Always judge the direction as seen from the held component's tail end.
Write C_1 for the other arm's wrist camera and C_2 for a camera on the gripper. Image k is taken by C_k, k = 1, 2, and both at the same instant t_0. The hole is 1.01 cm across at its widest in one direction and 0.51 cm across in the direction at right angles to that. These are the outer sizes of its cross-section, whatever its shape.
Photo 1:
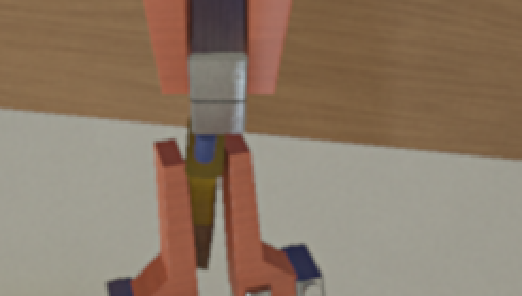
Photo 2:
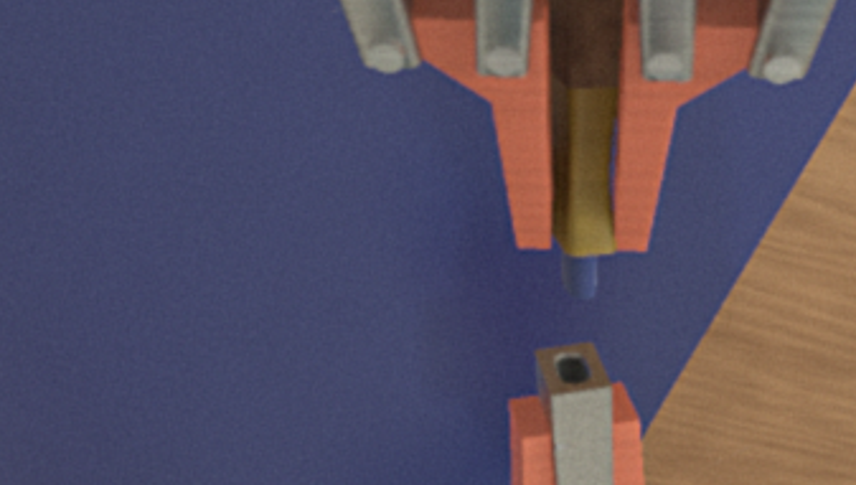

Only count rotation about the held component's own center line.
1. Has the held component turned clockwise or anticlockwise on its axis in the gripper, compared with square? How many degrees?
anticlockwise, 17.1 degrees

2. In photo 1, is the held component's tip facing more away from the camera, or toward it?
toward
